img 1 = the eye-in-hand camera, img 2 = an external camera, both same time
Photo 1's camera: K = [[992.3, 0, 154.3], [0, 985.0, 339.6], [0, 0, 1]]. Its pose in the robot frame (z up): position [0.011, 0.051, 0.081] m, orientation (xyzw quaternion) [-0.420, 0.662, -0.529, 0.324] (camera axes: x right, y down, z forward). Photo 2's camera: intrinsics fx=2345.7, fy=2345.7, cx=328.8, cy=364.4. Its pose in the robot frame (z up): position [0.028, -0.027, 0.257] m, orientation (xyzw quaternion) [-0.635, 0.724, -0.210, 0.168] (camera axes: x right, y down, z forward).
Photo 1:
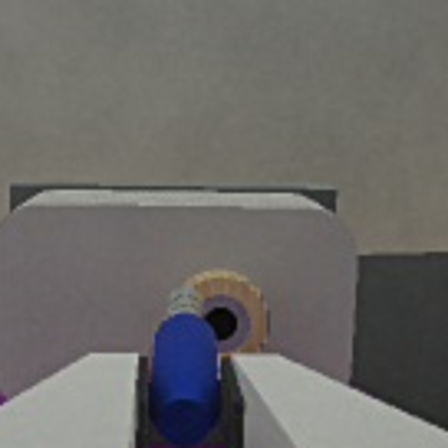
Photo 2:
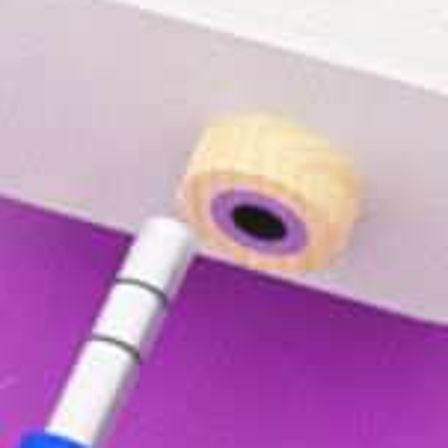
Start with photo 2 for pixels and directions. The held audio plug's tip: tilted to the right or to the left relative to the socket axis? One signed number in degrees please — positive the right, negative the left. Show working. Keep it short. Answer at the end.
Tip at [173, 229]
20 mm back along its center line: [102, 378]
If it were straight, that would be at [106, 377]
The difference has a component of 2.6 px to the left
At about 9.55 px/mm, that's 2.6 / 9.55 = 0.3 mm
Its back end leans asin(0.3 / 20) = 1° that way, so its tip points to the right
Answer: 1

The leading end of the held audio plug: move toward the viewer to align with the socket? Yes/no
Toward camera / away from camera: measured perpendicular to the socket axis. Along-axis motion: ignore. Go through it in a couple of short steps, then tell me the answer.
Photo 2: tip at [173, 229], socket at [259, 223]
Photo 1: tip at [185, 301], socket at [220, 324]
Let g be the gap along the axis, d the offset away from photo 2's camera, and s the offset to the right in photo 2
s ≈ -8.4 mm
In photo 2 it looks 4.3 mm out along the axis: 0.84 g + 0.54 d + 0.01 s = 4.3
In photo 1 it looks -5.8 mm out along the axis: 0.22 g + 0.85 d + 0.48 s = -5.8
Solving: g = 7.9 mm, d = -4.1 mm
Answer: no

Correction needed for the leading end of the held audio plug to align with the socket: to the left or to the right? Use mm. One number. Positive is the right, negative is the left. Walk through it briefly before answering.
Tip at [173, 229], socket at [259, 223]
Gap along the axis ≈ 7.7 mm
Pushed straight in, it lands at [198, 174]
Its miss has a component of 75.3 px to the left
Scale that way ≈ 8.98 px/mm
Offset = 75.3 / 8.98 = 8.4 mm
Answer: 8.4

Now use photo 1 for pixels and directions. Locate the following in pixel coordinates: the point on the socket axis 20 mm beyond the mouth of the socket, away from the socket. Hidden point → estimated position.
[226, 347]

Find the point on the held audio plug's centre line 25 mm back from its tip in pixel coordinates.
[185, 334]

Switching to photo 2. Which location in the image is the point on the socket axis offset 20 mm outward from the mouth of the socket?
[197, 366]

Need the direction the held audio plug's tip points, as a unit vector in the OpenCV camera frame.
[0.34, -0.81, 0.47]

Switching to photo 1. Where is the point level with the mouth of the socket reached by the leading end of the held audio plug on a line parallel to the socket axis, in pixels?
[184, 294]

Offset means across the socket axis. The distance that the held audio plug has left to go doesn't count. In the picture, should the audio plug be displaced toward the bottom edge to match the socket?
Yes
